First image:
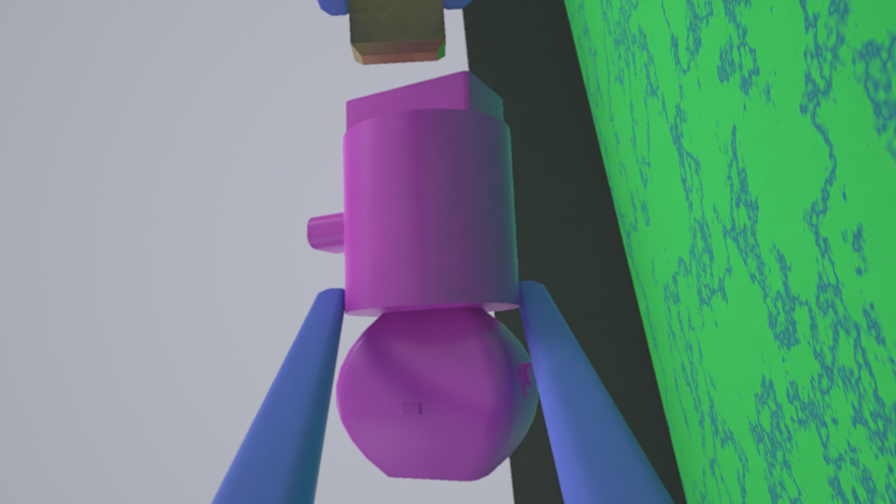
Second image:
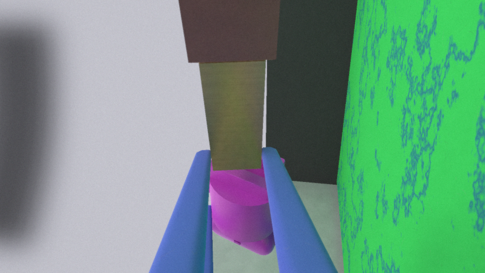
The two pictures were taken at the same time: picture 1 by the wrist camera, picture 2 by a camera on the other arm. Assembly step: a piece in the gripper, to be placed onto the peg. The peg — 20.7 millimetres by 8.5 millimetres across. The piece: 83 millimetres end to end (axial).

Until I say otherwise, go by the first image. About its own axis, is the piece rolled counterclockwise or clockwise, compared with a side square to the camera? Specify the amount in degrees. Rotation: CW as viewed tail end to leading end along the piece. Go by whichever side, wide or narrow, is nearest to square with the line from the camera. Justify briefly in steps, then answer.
Across its leading end, its midline runs from (367, 113) to (487, 84)
Square to the camera, that would run from (355, 102) to (492, 98)
So it's rolled about 29° counterclockwise
Final answer: 29° counterclockwise

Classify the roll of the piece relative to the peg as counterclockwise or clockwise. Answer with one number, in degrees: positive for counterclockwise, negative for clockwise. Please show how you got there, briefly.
Across its leading end, its midline runs from (367, 113) to (487, 84)
Matched to the peg, that would run from (355, 102) to (492, 98)
So it's rolled about 29° counterclockwise
Final answer: +29

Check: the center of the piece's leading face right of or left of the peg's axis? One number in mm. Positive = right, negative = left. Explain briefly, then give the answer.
Leading end at (424, 100), peg at (399, 58)
Gap along the axis ≈ 7.4 mm
Pushed straight on, it lands at (422, 69)
Its miss has a component of 21.8 px right
Scale that way ≈ 4.41 px/mm
Offset = 21.8 / 4.41 = 4.9 mm
Final answer: +4.9

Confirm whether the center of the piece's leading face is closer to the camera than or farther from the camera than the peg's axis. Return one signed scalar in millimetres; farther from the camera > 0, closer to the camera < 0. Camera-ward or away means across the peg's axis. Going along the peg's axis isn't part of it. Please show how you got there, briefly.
The first image: leading end at (424, 100), peg at (399, 58)
The second image: leading end at (247, 162), peg at (236, 164)
Let g be the gap along the axis, d the offset away from the first image's camera, and s the offset to the right in the first image
s ≈ 5.0 mm
In the first image it looks 9.4 mm out along the axis: 0.9 g + 0.43 d - 0.01 s = 9.4
In the second image it looks -0.9 mm out along the axis: 0.59 g - 0.81 d = -0.9
Solving: g = 7.4 mm, d = 6.5 mm
Final answer: +6.5

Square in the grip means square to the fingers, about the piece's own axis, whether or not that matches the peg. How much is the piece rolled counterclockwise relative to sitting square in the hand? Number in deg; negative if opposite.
+29
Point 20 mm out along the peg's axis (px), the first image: (405, 144)
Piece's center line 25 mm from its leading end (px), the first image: (428, 206)
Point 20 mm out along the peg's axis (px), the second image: (237, 188)
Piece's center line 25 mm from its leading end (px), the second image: (246, 190)
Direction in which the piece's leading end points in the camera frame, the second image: [0.01, -0.65, -0.76]
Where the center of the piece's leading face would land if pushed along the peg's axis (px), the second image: (247, 152)
